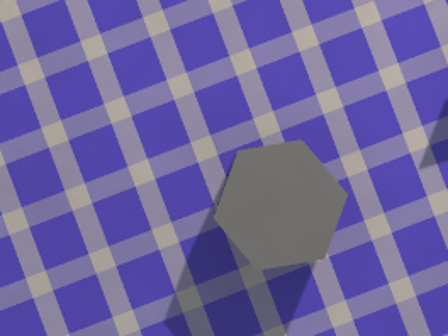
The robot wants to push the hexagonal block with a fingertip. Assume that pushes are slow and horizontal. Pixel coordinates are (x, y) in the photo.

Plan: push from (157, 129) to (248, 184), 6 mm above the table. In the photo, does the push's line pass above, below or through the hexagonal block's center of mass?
Through it

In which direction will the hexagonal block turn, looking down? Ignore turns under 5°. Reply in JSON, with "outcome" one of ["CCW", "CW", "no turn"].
{"outcome": "no turn"}
